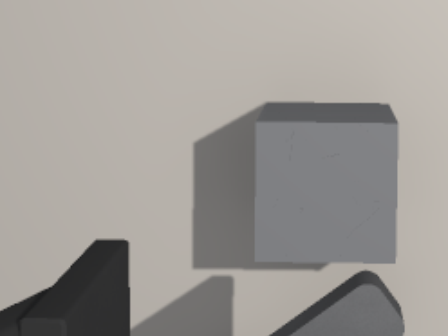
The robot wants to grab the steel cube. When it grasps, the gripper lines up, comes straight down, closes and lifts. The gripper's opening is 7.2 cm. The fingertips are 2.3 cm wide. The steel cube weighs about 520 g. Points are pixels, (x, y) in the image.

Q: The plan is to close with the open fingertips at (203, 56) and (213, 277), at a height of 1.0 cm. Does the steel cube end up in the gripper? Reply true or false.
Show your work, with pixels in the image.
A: Way in: clear.
Between the pads: nothing. They close 0.5 cm to the side of it.
Answer: false
